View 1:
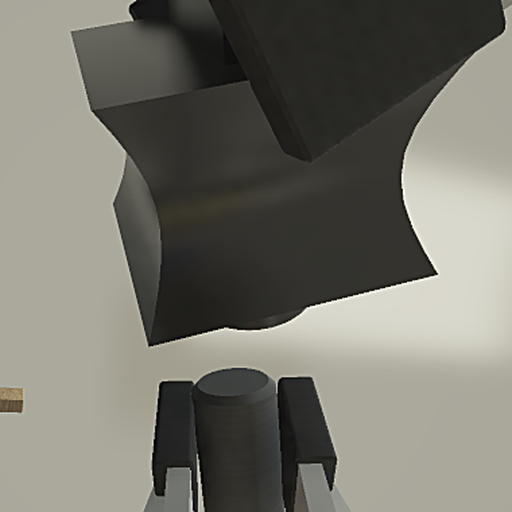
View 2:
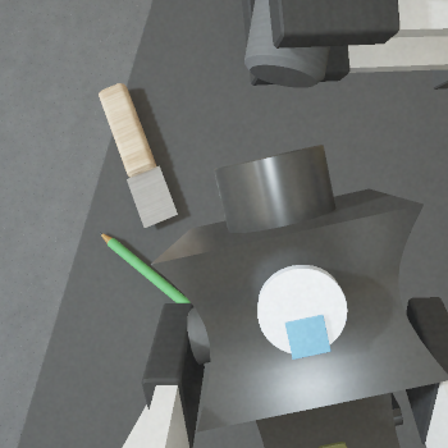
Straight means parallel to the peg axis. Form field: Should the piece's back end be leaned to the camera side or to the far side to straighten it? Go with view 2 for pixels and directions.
The back end should be leaned 6° to the camera side.
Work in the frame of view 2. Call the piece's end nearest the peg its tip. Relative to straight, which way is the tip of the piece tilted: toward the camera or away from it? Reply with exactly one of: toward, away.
toward
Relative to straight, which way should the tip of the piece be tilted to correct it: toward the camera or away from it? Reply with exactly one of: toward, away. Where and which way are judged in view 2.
away
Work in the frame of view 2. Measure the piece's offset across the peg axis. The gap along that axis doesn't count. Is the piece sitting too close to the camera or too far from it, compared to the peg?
Too close
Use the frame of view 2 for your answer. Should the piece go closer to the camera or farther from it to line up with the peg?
Farther
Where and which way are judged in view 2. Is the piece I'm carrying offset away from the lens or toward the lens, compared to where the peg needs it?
It's offset toward the lens.
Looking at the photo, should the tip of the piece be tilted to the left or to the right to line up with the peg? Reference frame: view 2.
To the right.
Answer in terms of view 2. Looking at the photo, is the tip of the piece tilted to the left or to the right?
To the left.
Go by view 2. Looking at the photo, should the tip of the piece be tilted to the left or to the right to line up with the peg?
To the right.
